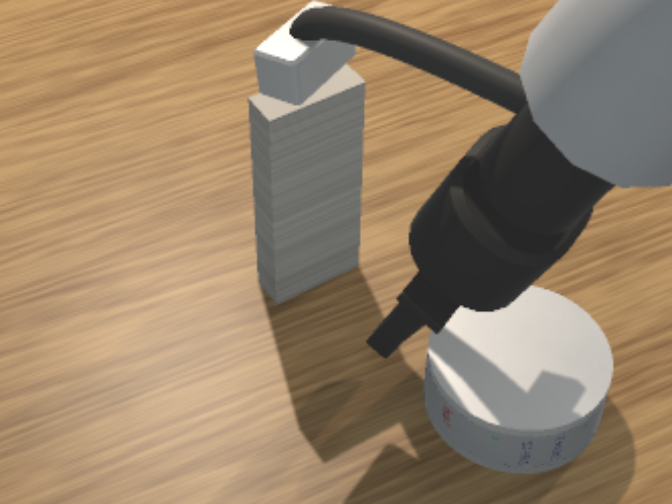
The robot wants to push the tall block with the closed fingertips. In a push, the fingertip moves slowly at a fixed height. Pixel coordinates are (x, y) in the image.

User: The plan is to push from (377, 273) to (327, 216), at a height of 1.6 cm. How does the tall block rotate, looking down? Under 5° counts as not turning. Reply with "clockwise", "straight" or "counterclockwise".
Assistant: counterclockwise
